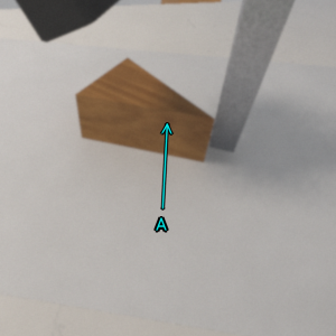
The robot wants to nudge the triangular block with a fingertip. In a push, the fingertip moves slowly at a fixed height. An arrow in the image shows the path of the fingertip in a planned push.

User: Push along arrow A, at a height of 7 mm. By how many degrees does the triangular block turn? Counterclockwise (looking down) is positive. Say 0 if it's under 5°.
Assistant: 37
